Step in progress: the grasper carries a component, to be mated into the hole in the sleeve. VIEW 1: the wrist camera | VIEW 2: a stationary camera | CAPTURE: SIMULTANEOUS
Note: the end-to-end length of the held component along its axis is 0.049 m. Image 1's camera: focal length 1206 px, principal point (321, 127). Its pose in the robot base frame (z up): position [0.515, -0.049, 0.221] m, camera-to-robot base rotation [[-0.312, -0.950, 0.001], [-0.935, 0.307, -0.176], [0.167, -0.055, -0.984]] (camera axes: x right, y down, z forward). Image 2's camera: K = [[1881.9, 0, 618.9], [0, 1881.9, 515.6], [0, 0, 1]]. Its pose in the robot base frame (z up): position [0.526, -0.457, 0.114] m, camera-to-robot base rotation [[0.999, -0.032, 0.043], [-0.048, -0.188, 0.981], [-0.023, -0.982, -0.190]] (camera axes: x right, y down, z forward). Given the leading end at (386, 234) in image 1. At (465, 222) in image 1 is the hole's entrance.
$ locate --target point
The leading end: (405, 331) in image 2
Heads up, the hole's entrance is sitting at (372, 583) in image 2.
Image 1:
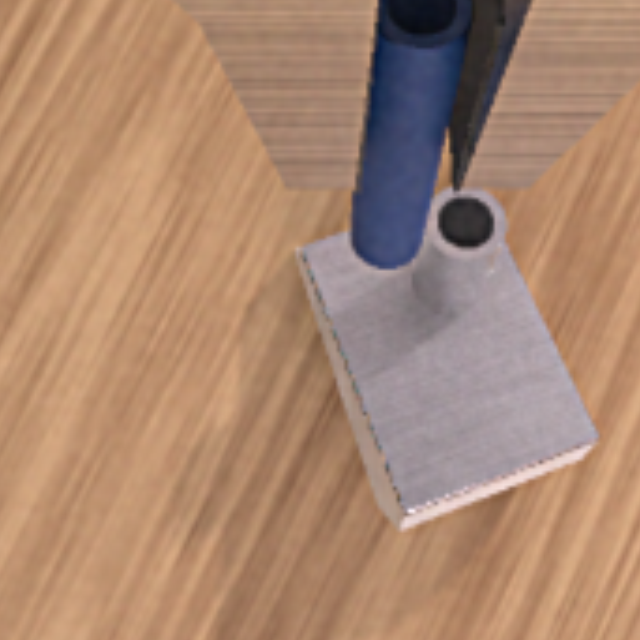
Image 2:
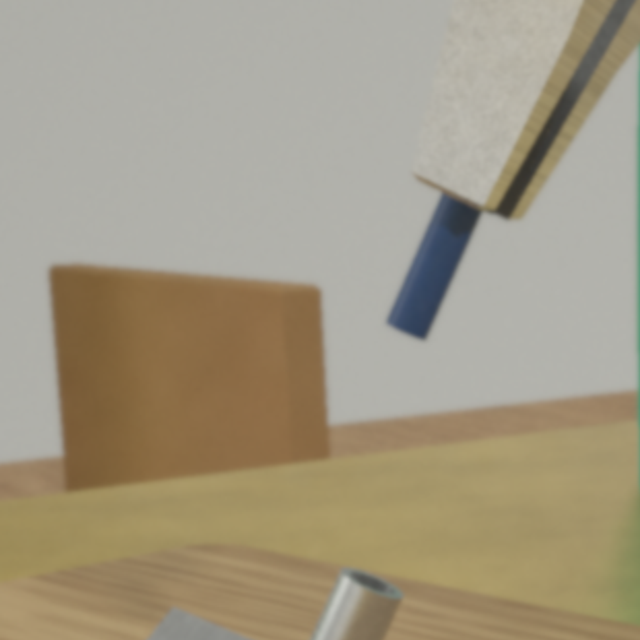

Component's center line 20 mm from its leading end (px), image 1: (397, 161)
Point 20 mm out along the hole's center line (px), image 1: (482, 168)
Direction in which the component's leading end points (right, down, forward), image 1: [-0.01, 0.47, 0.88]
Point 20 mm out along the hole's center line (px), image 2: (413, 490)
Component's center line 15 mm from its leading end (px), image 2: (435, 262)
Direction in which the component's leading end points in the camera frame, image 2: [-0.42, 0.90, 0.15]
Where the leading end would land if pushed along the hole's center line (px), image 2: (318, 531)
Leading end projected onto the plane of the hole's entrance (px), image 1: (368, 348)
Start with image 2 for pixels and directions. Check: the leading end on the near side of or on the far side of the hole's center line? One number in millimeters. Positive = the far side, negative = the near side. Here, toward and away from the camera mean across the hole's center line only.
22.5
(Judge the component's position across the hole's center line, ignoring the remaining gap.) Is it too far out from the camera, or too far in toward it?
Too far out from the camera, 22.5 mm.
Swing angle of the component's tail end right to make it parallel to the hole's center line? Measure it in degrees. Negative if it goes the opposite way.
0
